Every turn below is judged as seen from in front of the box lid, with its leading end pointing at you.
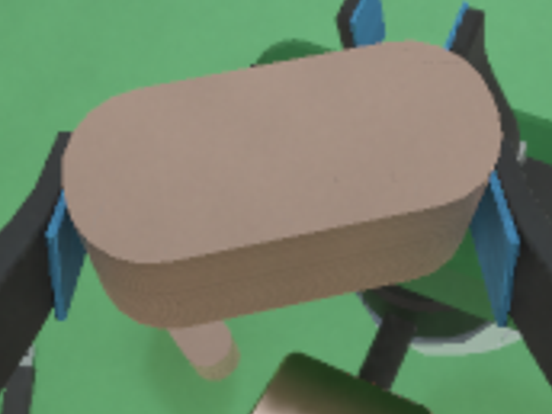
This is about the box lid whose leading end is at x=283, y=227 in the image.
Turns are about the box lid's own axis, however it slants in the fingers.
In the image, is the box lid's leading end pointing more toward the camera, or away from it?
away
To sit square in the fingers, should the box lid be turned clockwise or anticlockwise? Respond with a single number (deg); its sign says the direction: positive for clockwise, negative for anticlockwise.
-13
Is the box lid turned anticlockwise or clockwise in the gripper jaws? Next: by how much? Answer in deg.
clockwise, 13°
